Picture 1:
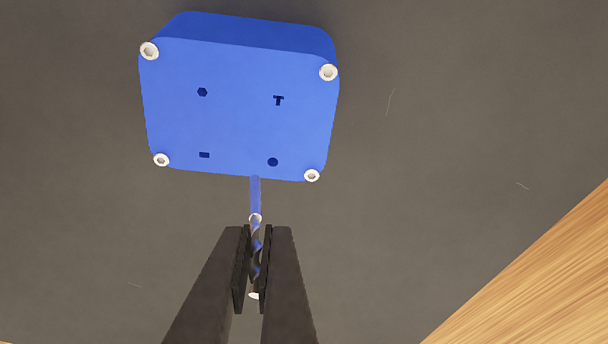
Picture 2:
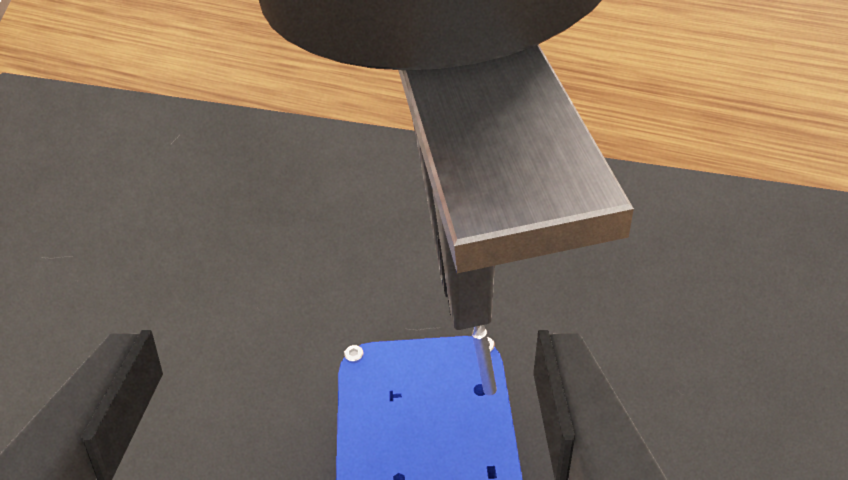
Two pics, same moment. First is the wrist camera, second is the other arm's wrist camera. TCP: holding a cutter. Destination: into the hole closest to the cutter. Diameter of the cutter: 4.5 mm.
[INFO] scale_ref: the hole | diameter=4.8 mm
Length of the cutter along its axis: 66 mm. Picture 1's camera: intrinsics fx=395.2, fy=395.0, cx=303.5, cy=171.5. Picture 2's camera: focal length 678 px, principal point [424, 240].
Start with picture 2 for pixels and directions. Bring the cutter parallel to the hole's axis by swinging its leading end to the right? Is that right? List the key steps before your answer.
Leading end at [490, 390]
30 mm back along its center line: [478, 331]
If it were straight, that would be at [495, 338]
The difference has a component of 17.3 px to the left
At about 3.37 px/mm, that's 17.3 / 3.37 = 5.1 mm
Its rear end leans asin(5.1 / 30) = 10° that way, so its leading end points to the right
So: No
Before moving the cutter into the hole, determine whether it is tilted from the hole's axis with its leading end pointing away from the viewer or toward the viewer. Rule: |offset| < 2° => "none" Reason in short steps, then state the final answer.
If it were straight, the cutter would be seen about 31° from end-on
It's seen about 36° from end-on
Its rear end leans 36 - 31 = 5° away from the viewer, so its leading end points toward the viewer
So: Toward
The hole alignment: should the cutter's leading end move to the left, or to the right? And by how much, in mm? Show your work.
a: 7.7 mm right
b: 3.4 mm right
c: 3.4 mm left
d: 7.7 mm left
Leading end at [490, 390], hole at [480, 390]
Gap along the axis ≈ 10.4 mm
Pushed straight in, it lands at [488, 406]
Its miss has a component of 9.9 px to the right
Scale that way ≈ 2.93 px/mm
Offset = 9.9 / 2.93 = 3.4 mm
So: c
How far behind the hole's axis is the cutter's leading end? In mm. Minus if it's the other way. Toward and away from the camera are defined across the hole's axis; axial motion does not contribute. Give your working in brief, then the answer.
Picture 2: leading end at [490, 390], hole at [480, 390]
Picture 1: leading end at [254, 178], hole at [272, 162]
Let g be the gap along the axis, d the offset away from picture 2's camera, and s the offset to the right in picture 2
s ≈ 3.4 mm
In picture 2 it looks 0.1 mm out along the axis: 0.51 g + 0.86 d - 0.01 s = 0.1
In picture 1 it looks -6.5 mm across the axis (right is positive): 0.99 d - 0.16 s = -6.5
Solving: g = 10.4 mm, d = -6.0 mm
So: -6.0
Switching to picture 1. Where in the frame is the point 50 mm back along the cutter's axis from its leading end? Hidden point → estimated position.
[255, 256]
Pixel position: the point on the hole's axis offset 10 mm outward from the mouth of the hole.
[270, 175]
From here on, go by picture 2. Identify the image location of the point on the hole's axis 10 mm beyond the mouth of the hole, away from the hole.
[481, 374]
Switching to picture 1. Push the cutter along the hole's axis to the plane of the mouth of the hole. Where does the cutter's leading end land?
[257, 164]
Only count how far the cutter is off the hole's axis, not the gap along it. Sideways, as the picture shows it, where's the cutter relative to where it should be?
Too far left
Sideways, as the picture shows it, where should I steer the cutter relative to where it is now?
Further right
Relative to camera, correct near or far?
Near
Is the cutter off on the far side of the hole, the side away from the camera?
Yes
